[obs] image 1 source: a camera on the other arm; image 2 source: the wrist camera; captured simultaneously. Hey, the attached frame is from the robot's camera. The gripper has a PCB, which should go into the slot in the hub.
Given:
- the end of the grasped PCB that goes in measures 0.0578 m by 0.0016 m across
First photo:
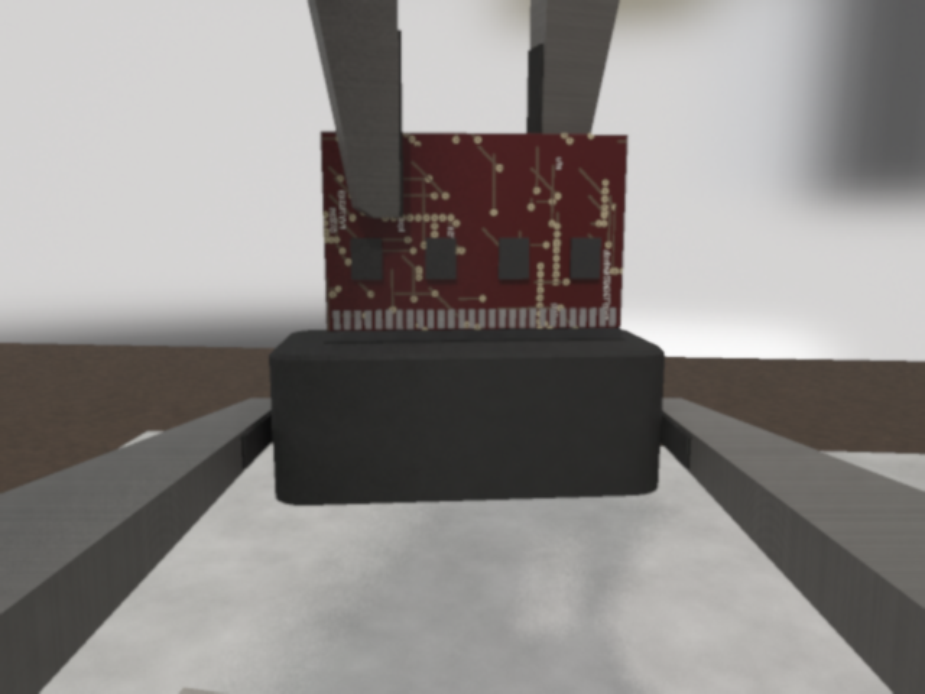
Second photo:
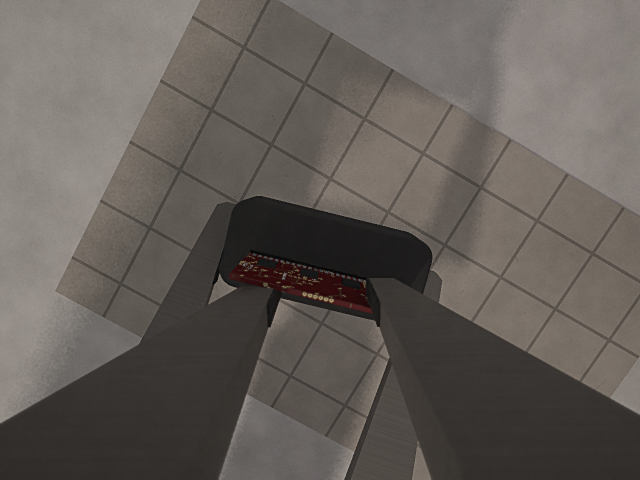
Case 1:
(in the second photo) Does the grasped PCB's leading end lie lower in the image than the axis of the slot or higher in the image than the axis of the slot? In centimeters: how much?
Higher, 0.01 cm
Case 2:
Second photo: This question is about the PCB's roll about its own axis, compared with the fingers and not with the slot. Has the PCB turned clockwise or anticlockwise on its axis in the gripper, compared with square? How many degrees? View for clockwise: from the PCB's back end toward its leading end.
Clockwise, 14.1°
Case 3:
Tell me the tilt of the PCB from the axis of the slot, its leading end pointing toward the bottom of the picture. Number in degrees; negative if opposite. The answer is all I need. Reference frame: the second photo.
0.0
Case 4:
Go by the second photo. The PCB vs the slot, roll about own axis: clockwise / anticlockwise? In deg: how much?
0.0°
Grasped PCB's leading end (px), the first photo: x=476, y=329
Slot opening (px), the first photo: x=477, y=341
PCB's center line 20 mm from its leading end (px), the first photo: x=476, y=225
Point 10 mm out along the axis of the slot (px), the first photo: x=477, y=290
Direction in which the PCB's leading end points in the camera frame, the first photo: [0.00, 0.99, 0.17]
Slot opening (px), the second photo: x=329, y=272
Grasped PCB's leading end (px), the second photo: x=328, y=273
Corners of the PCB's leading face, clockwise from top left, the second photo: x=252, y=252, x=405, y=290, x=404, y=294, x=251, y=257
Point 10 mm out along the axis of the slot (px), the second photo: x=329, y=278
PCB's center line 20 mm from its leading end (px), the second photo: x=329, y=286
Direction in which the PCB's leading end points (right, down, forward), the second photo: [0.01, -0.13, 0.99]
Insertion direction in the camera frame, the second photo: [0.00, -0.13, 0.99]
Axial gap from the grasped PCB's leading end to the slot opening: 0.24 cm
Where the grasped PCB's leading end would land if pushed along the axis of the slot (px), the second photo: x=328, y=272
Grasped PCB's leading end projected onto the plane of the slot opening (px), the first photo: x=475, y=341
